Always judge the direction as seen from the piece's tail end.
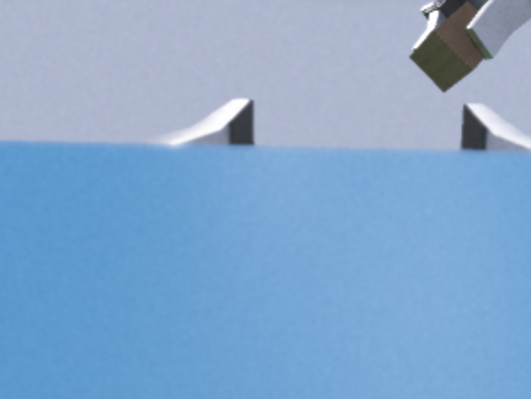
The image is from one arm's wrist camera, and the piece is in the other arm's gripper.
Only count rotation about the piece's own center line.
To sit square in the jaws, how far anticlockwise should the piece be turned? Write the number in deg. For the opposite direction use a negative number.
18
